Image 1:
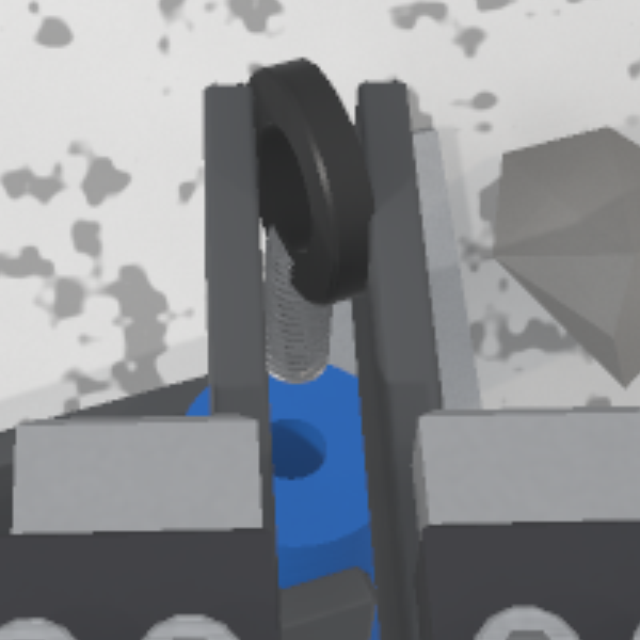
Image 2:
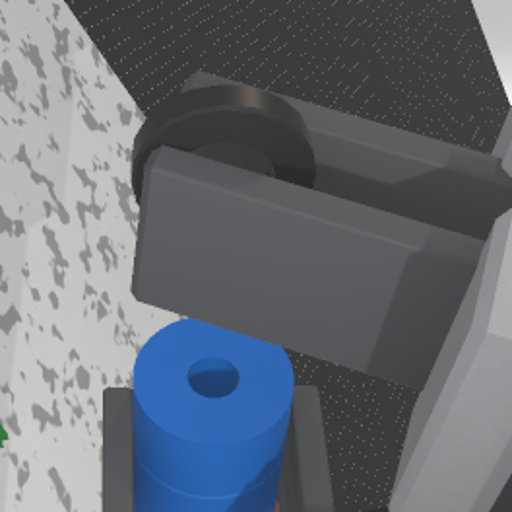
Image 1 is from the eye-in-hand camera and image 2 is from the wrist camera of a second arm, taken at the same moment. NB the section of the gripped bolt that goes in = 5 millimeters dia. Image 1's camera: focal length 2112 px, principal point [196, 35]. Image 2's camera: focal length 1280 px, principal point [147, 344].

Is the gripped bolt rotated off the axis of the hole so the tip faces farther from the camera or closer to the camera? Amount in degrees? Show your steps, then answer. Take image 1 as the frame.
If it were straight, the gripped bolt would be seen about 37° from end-on
It's seen about 40° from end-on
Its rear end leans 40 - 37 = 3° farther from the camera, so its tip points closer to the camera
=> 3° closer
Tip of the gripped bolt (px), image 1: [294, 358]
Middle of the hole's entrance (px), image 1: [290, 448]
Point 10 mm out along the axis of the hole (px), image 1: [293, 367]
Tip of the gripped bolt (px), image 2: [219, 307]
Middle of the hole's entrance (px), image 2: [213, 377]
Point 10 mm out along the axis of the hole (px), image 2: [217, 315]
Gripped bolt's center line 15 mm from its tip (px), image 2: [222, 194]
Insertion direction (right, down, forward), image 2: [0.00, 0.62, 0.78]
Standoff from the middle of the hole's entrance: 11.2 mm
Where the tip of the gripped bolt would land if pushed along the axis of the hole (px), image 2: [214, 377]
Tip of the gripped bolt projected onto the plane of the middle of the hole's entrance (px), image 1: [290, 450]
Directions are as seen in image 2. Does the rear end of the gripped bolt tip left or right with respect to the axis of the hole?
Left
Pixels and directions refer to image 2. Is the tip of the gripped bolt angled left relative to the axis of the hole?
No
